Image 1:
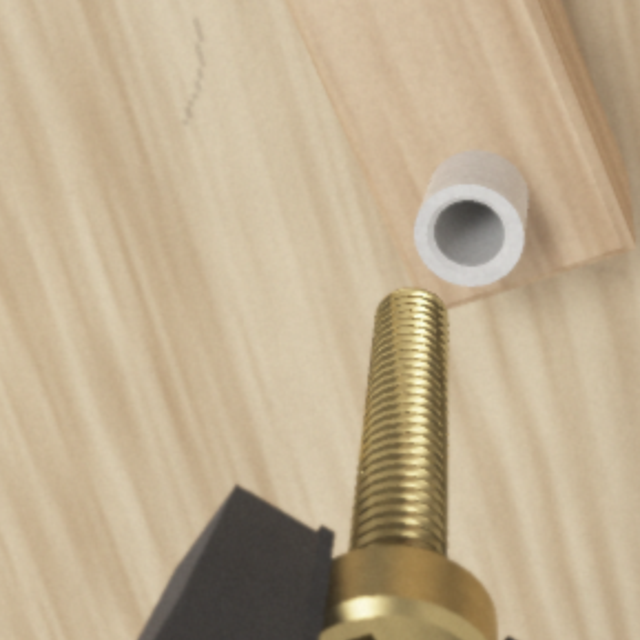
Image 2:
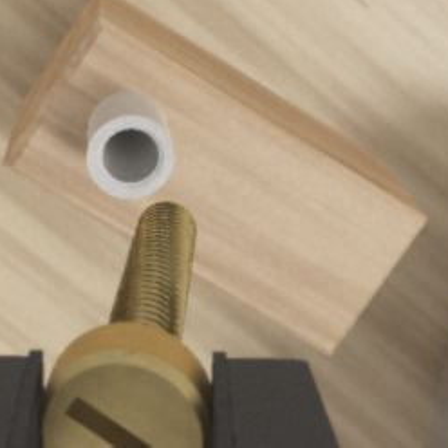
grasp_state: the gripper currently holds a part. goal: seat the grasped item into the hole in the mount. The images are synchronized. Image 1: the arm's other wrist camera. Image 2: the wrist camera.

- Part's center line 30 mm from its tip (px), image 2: (127, 412)
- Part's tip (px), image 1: (412, 317)

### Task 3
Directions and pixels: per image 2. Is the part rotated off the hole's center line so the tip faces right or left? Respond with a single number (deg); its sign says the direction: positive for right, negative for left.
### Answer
+9
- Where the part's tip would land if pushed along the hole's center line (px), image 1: (441, 220)
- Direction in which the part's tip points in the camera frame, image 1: [0.02, -0.40, 0.92]
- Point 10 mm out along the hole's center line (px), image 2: (133, 191)
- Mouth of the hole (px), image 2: (130, 157)
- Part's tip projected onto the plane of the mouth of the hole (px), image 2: (155, 155)
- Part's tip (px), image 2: (167, 228)

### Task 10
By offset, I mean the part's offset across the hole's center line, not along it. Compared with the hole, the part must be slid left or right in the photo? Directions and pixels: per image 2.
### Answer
Left

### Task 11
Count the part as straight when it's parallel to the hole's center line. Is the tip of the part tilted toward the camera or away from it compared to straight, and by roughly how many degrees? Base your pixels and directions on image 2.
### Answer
Away from the camera, 3°
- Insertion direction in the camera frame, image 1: [0.13, -0.28, 0.95]
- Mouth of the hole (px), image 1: (468, 236)
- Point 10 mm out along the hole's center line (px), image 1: (457, 282)
